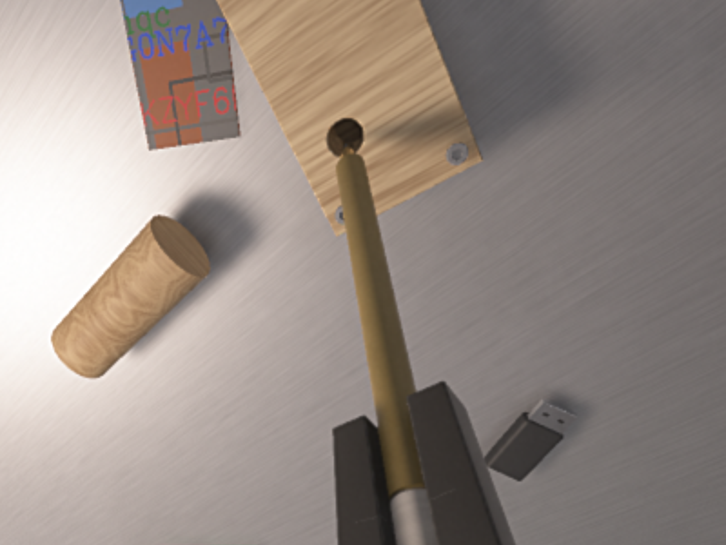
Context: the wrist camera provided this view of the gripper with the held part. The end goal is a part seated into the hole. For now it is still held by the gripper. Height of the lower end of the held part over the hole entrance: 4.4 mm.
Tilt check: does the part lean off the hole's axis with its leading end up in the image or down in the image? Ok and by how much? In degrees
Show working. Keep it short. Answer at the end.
Leading end at (346, 145)
50 mm back along its center line: (365, 245)
If it were straight, that would be at (330, 183)
The difference has a component of 62.6 px down in the image
At about 4.39 px/mm, that's 62.6 / 4.39 = 14.3 mm
Its back end leans asin(14.3 / 50) = 17° that way, so its leading end points up in the image
So: Up, 17 deg
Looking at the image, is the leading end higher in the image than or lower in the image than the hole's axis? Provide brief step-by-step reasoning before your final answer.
Leading end at (346, 145), hole at (345, 137)
Gap along the axis ≈ 4.4 mm
Pushed straight in, it lands at (347, 142)
Its miss has a component of 4.5 px down in the image
Scale that way ≈ 3.68 px/mm
Offset = 4.5 / 3.68 = 1.2 mm
So: Lower
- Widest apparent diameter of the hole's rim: 40 px
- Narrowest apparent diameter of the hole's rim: 36 px
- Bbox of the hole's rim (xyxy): [327, 118, 364, 157]
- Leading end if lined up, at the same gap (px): (344, 140)
